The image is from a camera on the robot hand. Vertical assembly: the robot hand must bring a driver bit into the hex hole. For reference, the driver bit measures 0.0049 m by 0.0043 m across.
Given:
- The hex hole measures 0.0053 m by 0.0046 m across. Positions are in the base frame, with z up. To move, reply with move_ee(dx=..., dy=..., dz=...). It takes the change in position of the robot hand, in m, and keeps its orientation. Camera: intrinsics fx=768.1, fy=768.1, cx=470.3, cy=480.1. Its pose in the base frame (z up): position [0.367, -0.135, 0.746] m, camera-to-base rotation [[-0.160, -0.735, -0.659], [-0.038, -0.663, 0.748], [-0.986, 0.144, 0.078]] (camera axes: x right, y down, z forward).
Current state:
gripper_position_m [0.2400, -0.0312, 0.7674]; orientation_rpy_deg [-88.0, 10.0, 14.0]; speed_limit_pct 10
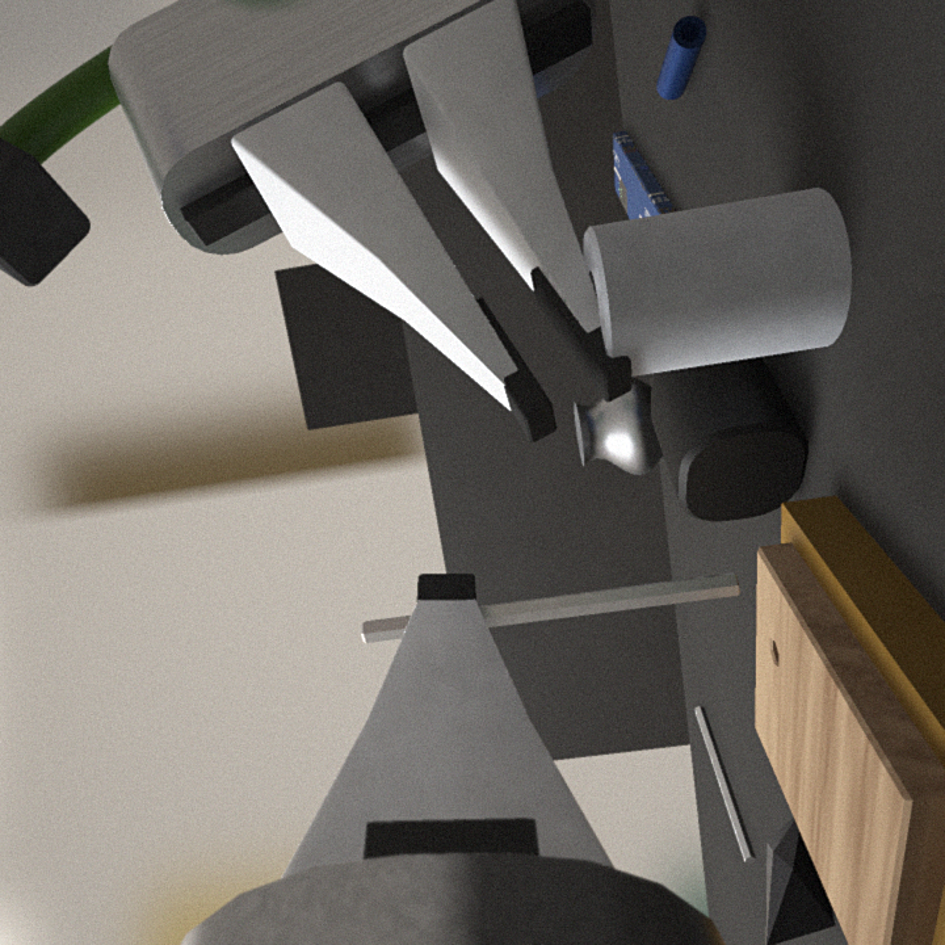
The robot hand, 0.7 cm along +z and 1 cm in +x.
move_ee(dx=0.0100, dy=0.0000, dz=0.0070)
